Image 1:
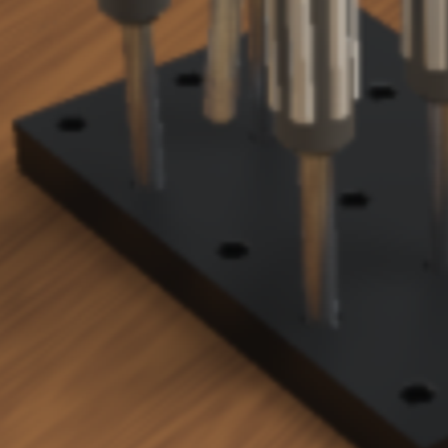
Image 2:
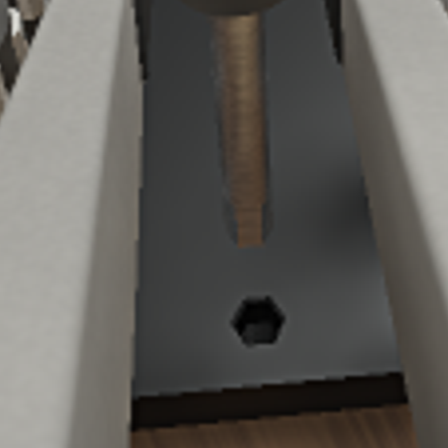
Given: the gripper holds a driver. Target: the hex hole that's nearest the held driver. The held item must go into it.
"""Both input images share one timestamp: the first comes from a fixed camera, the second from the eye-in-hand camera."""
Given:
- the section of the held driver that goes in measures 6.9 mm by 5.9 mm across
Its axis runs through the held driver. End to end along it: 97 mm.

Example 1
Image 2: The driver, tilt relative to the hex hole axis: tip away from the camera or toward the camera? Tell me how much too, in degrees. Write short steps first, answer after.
If it were straight, the driver would be seen about 28° from end-on
It's seen about 35° from end-on
Its upper end leans 35 - 28 = 7° away from the camera, so its tip points toward the camera
=> 7° toward

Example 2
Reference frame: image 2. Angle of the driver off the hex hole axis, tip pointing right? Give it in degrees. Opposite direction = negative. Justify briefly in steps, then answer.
Tip at (249, 230)
30 mm back along its center line: (241, 92)
If it were straight, that would be at (239, 117)
The difference has a component of 3.3 px right
At about 7.76 px/mm, that's 3.3 / 7.76 = 0.4 mm
Its upper end leans asin(0.4 / 30) = 1° that way, so its tip points left
=> -1
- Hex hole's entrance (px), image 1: (232, 248)
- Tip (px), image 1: (219, 116)
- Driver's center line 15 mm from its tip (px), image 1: (223, 49)
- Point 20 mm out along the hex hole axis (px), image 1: (227, 168)
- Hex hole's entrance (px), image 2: (258, 320)
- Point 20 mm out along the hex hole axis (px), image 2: (253, 263)
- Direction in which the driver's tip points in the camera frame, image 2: [0.02, 0.75, 0.66]
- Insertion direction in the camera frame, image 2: [0.02, 0.66, 0.75]
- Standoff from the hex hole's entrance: 32.6 mm
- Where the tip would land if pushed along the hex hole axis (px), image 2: (257, 327)
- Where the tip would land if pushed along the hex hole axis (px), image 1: (227, 249)

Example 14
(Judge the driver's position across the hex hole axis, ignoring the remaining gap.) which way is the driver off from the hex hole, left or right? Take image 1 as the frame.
left

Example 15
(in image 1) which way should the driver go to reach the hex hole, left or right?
right
